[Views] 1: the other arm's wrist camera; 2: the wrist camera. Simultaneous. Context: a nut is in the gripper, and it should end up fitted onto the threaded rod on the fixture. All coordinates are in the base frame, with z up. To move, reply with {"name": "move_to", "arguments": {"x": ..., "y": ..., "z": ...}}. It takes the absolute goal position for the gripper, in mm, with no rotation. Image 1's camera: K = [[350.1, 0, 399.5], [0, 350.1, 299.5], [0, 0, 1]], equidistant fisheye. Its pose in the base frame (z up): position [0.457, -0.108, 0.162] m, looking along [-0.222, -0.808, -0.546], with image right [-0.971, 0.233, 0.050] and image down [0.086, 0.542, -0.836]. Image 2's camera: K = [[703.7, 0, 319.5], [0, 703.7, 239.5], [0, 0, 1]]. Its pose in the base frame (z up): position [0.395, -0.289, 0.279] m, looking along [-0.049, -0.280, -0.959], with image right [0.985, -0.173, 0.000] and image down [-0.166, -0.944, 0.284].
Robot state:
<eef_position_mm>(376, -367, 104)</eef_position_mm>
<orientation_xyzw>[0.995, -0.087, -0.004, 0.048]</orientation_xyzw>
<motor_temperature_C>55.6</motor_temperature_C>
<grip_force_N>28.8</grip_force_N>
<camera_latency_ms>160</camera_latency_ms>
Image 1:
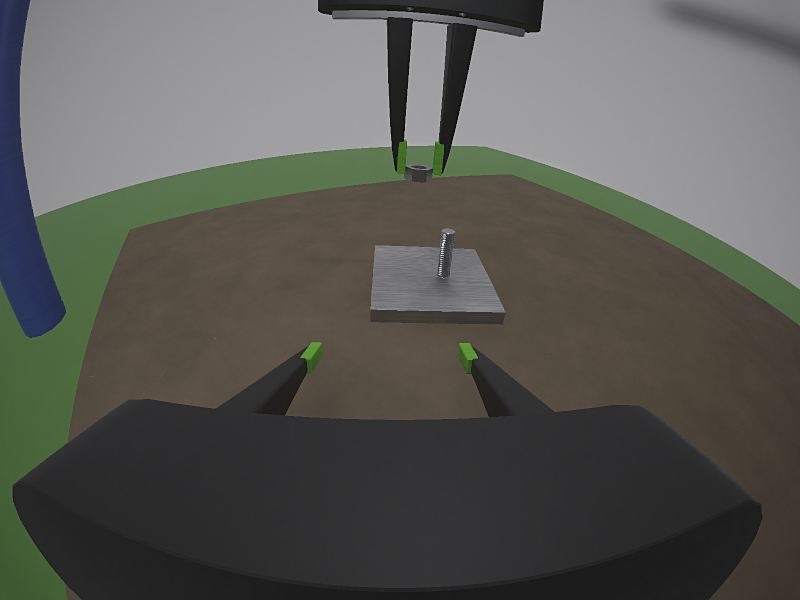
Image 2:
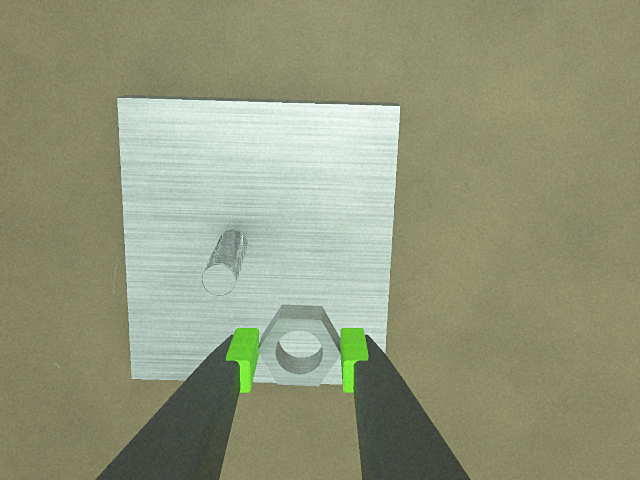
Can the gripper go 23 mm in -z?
{"name": "move_to", "arguments": {"x": 376, "y": -367, "z": 81}}

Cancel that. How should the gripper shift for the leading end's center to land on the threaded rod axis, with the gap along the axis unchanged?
{"name": "move_to", "arguments": {"x": 348, "y": -360, "z": 104}}
